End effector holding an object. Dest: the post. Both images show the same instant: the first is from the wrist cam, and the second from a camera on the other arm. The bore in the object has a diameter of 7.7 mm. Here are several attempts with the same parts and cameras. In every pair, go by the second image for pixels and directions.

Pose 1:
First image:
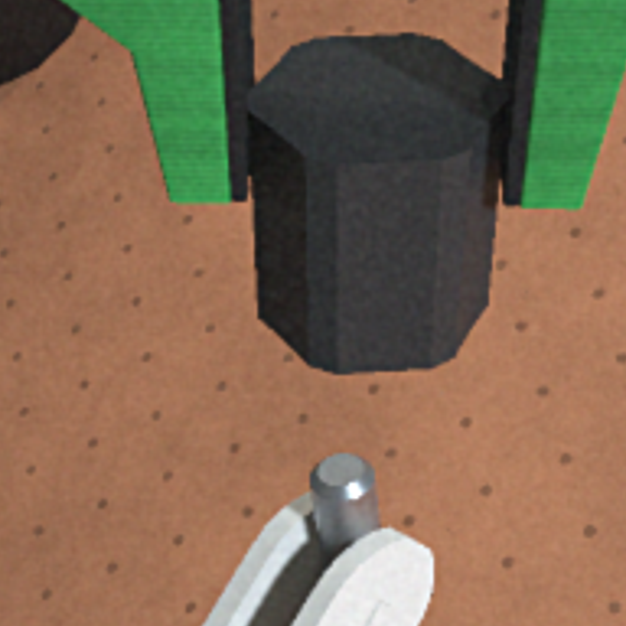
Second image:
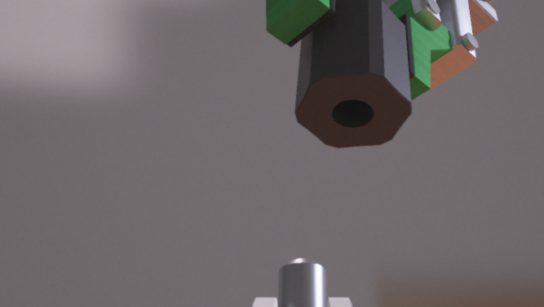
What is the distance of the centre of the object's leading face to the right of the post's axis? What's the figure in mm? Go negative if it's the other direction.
9

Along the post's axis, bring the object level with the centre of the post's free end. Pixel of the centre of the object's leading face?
[361, 261]

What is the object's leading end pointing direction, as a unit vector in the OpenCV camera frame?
[-0.06, 0.76, -0.64]

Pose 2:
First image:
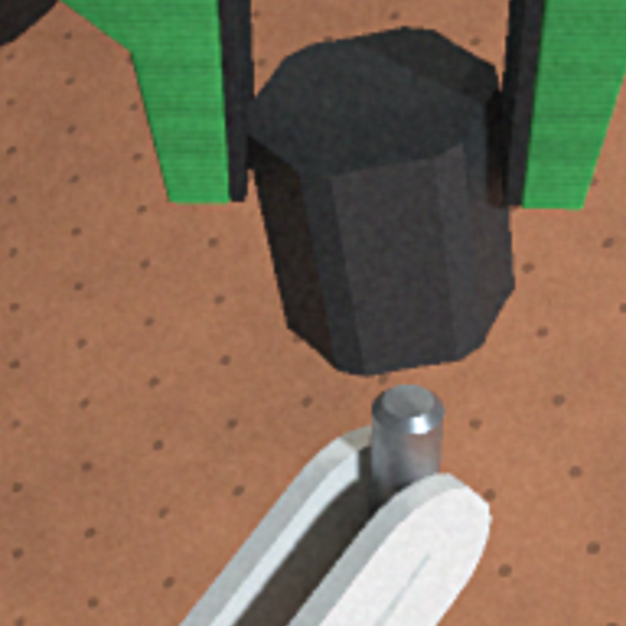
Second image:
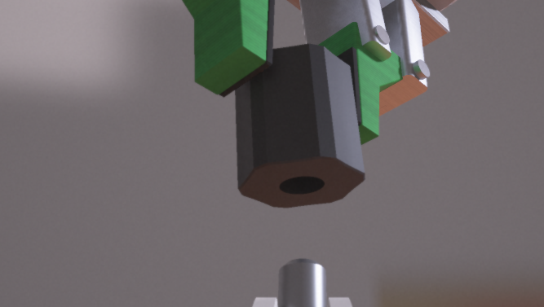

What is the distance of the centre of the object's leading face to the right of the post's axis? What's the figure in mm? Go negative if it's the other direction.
0

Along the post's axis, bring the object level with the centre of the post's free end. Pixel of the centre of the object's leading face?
[301, 260]

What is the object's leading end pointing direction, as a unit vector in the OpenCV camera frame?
[0.08, 0.88, -0.47]

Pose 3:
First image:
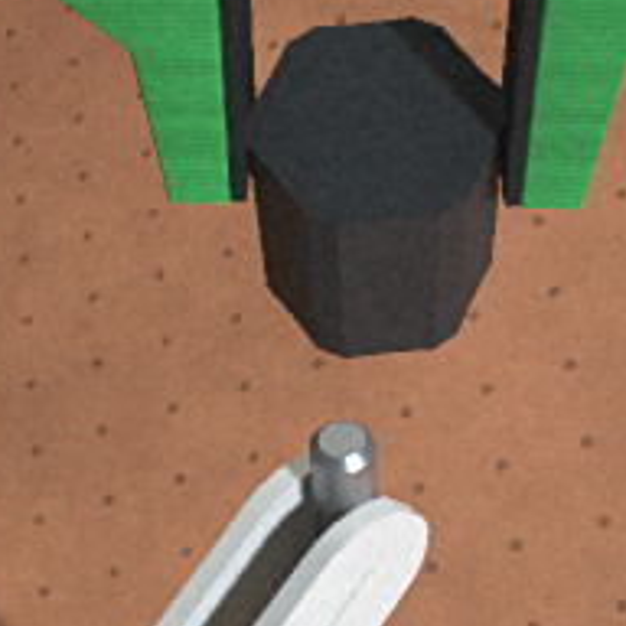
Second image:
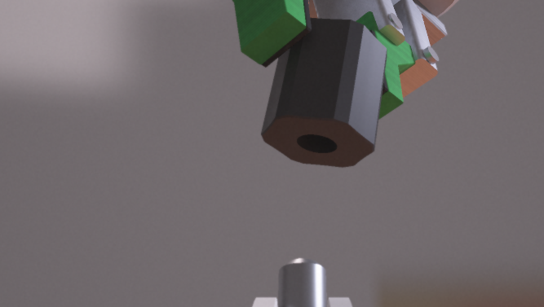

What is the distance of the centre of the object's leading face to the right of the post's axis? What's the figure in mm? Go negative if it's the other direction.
3

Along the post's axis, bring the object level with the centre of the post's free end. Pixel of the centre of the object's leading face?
[319, 273]

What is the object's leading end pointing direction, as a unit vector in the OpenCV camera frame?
[-0.17, 0.88, -0.44]

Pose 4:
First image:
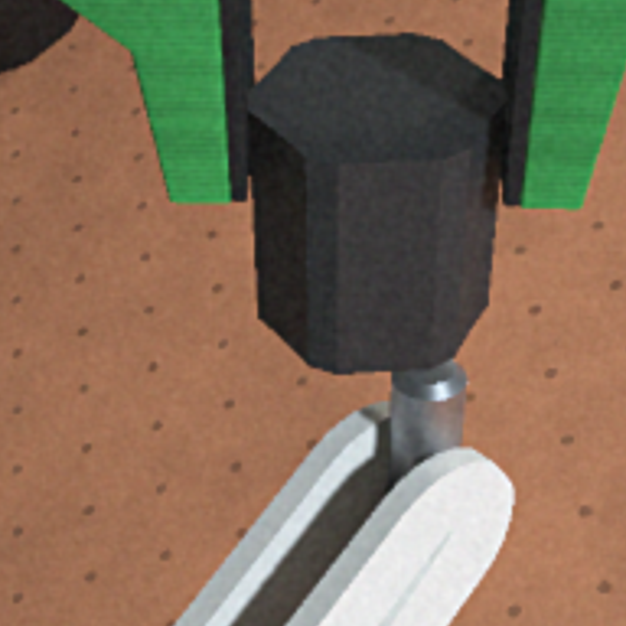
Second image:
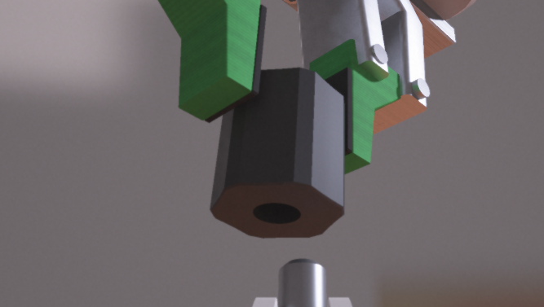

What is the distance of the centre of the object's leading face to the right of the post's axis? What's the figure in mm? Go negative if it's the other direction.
-4

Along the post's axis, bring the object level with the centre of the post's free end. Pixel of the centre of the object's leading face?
[275, 254]

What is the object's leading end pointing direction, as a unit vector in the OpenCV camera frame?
[-0.04, 0.84, -0.55]

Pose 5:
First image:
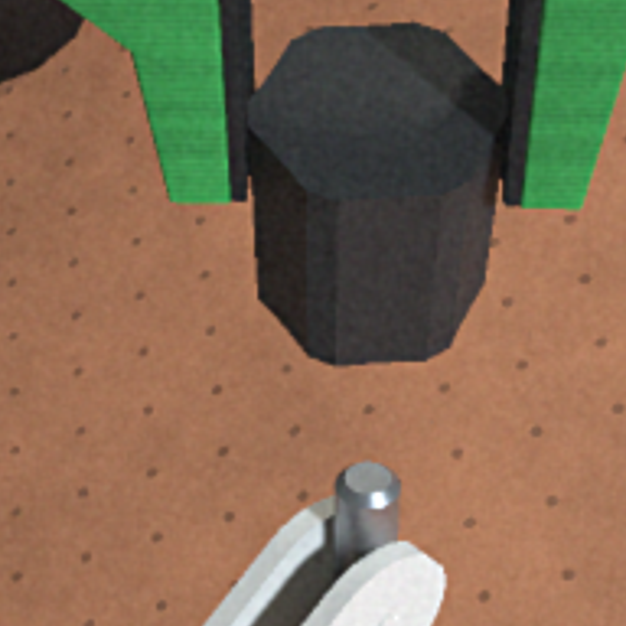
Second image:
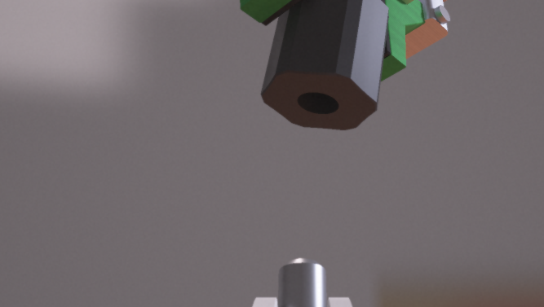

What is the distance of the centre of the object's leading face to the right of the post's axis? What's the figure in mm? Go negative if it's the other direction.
3

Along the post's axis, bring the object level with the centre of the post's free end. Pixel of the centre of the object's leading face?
[321, 257]

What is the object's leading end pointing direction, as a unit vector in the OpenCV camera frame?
[-0.17, 0.88, -0.45]
